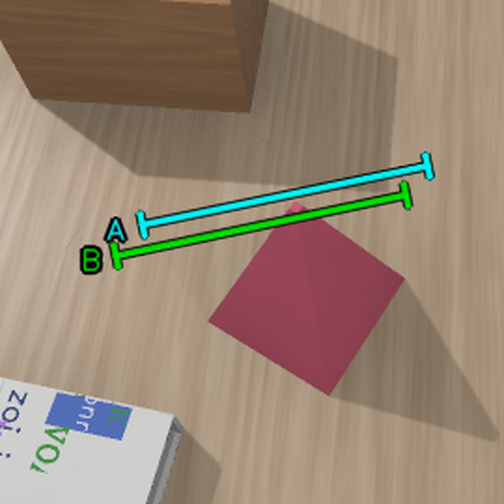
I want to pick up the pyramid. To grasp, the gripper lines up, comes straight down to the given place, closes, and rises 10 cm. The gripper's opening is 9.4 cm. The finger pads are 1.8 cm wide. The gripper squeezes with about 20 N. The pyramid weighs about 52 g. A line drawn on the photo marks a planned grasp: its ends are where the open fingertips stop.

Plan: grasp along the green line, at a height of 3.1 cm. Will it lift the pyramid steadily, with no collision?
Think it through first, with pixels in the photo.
Open fingertips: (115, 255) and (405, 195)
Way in: clear.
The fingers overlap it by 2.5 cm from their tips.
They meet a corner or a slope.
That's too steep for friction to hold.
Answer: No
